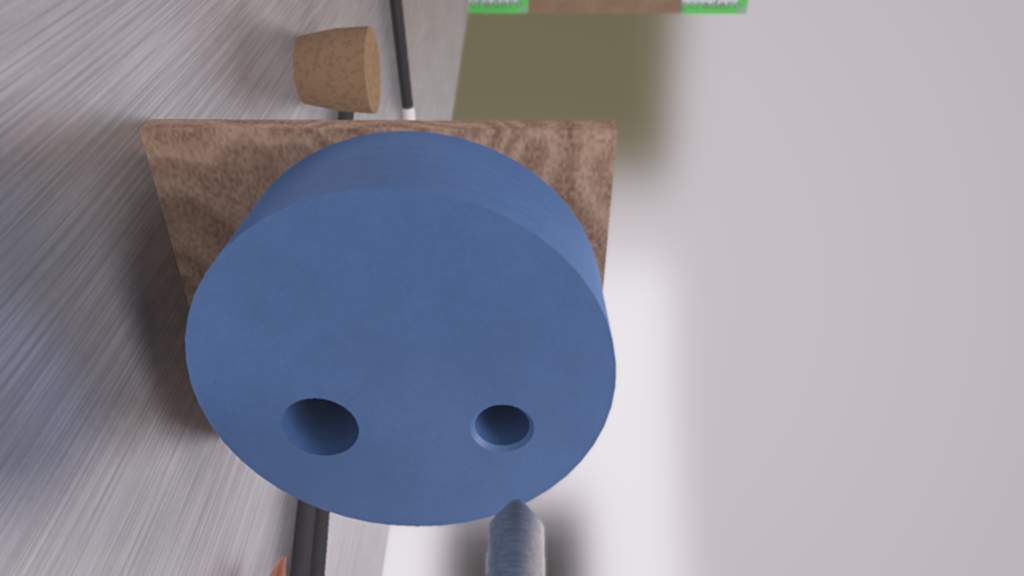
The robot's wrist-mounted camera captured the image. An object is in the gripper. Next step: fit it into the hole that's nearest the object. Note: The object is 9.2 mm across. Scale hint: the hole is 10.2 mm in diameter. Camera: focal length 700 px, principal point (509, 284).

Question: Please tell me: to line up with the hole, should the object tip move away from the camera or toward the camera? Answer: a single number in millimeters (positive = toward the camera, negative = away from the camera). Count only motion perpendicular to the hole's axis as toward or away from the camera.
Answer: 6
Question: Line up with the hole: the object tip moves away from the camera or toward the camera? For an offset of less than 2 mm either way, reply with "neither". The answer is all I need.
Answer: toward
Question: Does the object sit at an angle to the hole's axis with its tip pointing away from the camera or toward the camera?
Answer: away
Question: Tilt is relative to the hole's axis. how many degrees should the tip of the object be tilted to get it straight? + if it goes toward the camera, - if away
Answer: +7°
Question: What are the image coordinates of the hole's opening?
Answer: (502, 428)
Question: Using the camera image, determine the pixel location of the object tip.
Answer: (516, 506)
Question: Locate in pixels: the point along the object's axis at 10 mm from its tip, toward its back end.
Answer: (515, 550)
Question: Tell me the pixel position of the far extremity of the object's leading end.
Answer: (516, 514)
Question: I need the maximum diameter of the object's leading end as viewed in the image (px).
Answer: 20
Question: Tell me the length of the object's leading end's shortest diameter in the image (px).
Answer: 15
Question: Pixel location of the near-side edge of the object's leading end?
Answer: (517, 499)
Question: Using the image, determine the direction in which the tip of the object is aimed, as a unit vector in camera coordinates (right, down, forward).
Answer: [0.03, -0.41, 0.91]
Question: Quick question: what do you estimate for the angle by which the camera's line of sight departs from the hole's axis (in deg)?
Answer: 43
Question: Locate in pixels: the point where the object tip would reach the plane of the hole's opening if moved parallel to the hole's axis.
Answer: (516, 450)
